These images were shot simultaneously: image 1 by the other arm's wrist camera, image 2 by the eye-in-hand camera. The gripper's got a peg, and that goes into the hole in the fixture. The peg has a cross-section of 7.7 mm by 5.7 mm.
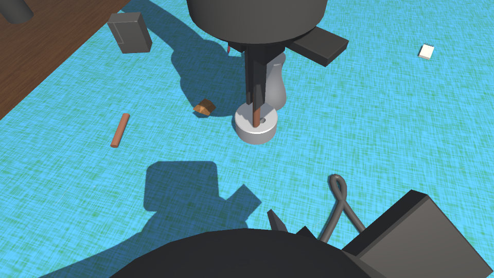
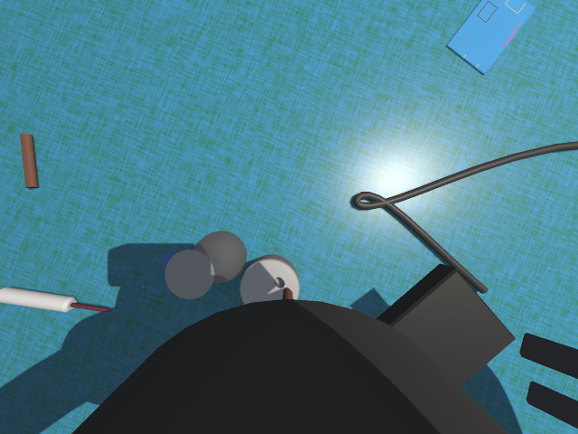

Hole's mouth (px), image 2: (279, 282)
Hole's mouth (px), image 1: (261, 120)
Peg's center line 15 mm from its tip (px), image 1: (256, 115)
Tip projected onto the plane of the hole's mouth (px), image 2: (287, 291)
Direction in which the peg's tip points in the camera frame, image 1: [0.02, 0.57, 0.82]
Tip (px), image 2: (287, 292)
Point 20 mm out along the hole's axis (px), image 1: (262, 107)
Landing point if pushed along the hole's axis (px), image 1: (256, 126)
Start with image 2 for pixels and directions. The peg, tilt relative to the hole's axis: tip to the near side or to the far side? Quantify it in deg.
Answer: 0°
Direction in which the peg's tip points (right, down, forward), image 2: [0.00, 0.00, 1.00]
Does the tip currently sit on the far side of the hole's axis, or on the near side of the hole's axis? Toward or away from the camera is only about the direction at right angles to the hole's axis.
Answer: Far side
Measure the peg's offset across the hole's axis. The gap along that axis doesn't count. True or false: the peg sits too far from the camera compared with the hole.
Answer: True
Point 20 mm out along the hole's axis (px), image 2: (278, 291)
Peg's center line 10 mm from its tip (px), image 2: (287, 297)
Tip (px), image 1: (256, 124)
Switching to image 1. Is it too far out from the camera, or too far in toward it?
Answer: Too far in toward the camera, 7.3 mm.
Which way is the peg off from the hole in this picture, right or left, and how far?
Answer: Left, 5.5 mm
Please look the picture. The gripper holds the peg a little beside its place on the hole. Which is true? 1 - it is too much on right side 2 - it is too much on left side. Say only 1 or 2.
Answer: 2
